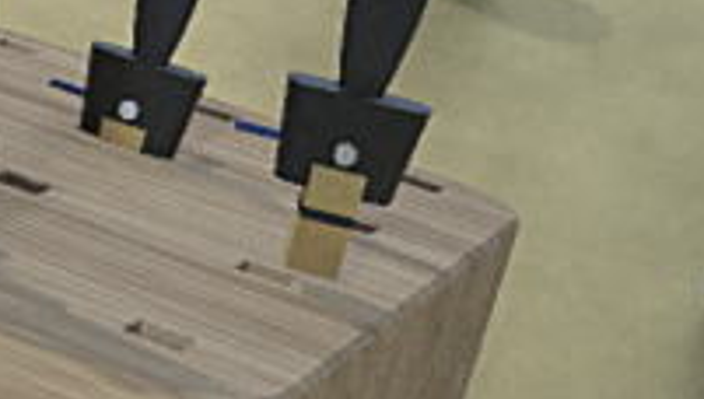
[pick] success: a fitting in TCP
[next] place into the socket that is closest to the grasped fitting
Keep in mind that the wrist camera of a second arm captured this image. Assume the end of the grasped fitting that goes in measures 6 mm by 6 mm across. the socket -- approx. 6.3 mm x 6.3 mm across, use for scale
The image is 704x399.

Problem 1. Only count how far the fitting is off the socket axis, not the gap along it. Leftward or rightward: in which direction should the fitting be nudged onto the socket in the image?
Leftward
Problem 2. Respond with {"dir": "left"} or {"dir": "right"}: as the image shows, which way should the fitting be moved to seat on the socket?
{"dir": "left"}
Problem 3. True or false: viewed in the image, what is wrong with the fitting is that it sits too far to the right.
True
